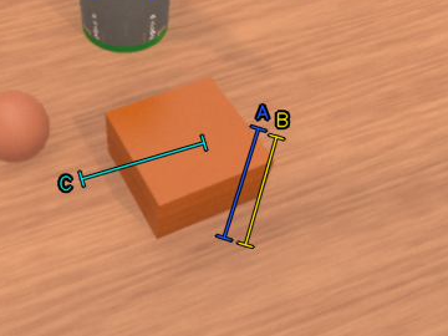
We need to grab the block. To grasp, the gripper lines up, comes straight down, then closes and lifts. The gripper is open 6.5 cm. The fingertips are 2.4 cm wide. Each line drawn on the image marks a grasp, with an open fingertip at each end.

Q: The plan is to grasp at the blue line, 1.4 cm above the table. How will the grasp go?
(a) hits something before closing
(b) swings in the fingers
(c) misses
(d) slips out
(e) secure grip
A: d
